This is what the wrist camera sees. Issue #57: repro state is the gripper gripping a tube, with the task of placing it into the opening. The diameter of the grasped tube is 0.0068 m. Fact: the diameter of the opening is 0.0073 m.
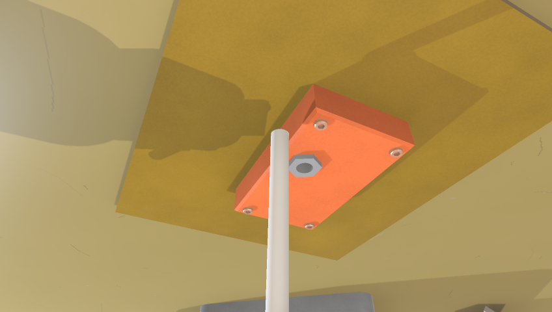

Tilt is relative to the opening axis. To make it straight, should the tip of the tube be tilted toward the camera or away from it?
The tip should be tilted 8° away from the camera.
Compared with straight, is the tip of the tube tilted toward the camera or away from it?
The tip is tilted 8° toward the camera.
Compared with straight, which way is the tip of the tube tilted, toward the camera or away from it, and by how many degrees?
Toward the camera, 8°
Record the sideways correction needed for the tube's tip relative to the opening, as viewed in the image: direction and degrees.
Left, 2°
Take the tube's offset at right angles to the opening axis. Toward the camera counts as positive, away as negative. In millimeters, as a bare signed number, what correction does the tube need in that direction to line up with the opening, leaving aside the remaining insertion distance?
-23
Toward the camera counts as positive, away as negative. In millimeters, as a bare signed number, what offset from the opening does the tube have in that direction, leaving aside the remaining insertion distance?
23
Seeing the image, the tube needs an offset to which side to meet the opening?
The right
